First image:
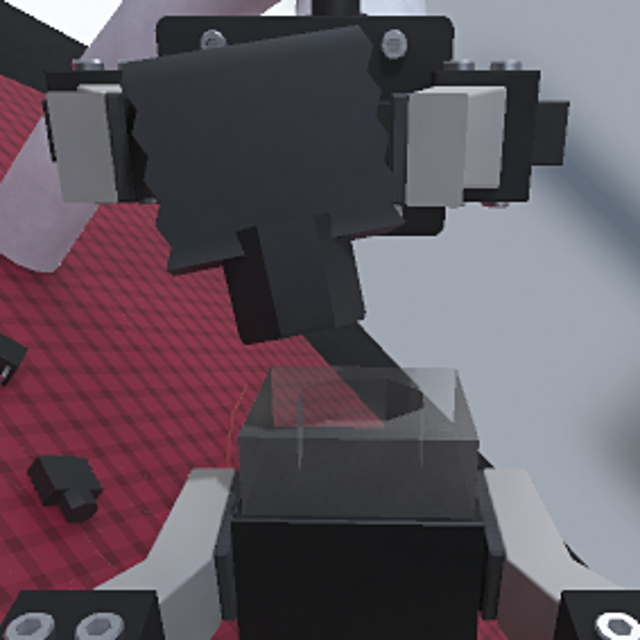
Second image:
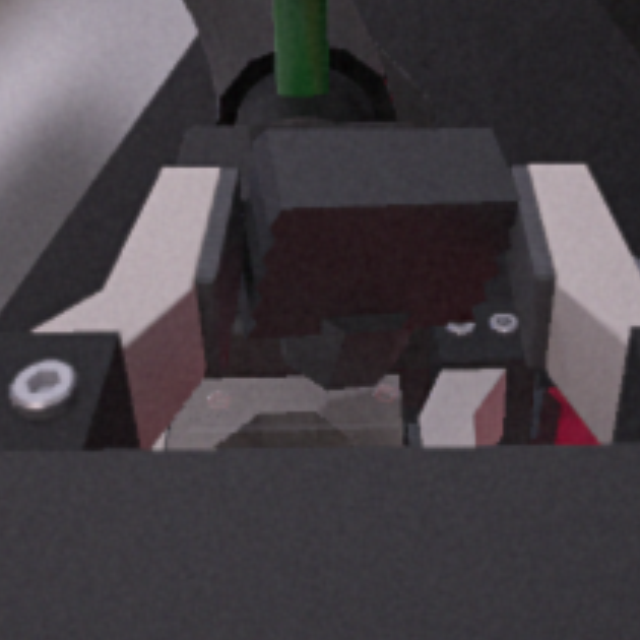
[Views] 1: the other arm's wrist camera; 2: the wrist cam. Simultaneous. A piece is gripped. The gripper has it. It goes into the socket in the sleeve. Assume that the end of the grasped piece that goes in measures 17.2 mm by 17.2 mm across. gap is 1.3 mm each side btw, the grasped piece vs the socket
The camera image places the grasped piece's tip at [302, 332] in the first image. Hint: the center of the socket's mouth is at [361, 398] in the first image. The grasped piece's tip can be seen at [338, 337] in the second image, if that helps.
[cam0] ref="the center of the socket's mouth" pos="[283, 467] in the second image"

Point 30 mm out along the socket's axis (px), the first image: [362, 200]
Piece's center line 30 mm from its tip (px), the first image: [252, 104]
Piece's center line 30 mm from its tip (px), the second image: [384, 196]
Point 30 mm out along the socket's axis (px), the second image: [270, 306]
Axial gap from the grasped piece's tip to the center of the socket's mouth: 13.5 mm
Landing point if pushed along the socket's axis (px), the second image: [340, 403]
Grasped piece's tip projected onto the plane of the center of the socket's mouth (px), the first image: [305, 423]
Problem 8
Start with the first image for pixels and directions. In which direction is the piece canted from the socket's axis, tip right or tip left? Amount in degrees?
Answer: Right, 11°
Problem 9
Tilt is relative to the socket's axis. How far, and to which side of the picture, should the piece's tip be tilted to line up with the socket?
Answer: 11° to the left
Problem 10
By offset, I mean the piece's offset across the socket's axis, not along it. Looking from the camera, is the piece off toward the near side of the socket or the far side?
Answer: Near side
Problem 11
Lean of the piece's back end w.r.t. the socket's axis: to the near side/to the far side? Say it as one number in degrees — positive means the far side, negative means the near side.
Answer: 12
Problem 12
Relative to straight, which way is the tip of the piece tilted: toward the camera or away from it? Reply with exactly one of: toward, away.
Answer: toward
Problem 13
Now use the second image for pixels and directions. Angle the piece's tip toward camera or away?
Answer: toward
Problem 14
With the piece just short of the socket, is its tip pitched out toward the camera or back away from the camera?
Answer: Back away from the camera
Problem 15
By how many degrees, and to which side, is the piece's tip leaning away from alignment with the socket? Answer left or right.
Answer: 11 degrees, left
